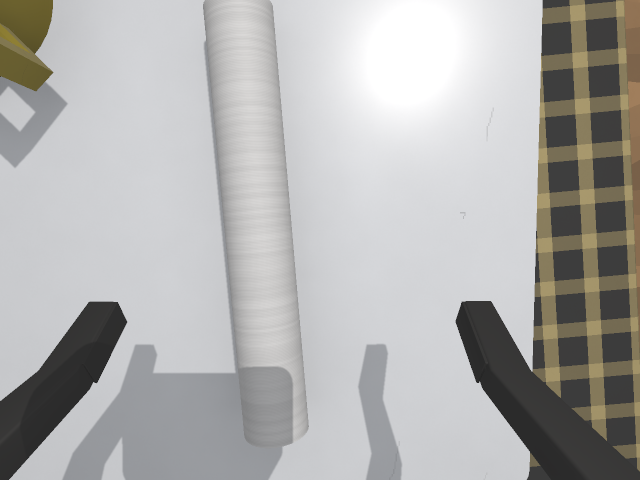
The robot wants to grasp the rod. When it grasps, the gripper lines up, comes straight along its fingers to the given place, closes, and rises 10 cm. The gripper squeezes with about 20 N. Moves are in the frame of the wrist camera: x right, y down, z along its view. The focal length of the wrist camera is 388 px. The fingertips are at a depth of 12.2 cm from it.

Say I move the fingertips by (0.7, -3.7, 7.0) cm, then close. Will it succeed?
Yes

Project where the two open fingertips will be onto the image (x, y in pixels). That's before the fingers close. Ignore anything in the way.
(209, 212) and (422, 211)

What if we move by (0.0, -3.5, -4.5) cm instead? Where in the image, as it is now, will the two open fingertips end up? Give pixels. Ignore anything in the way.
(8, 176) and (537, 175)

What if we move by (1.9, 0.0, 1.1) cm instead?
(194, 306) and (502, 305)

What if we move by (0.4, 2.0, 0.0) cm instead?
(137, 374) and (472, 374)

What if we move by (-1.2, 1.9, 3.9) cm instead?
(141, 340) and (394, 340)
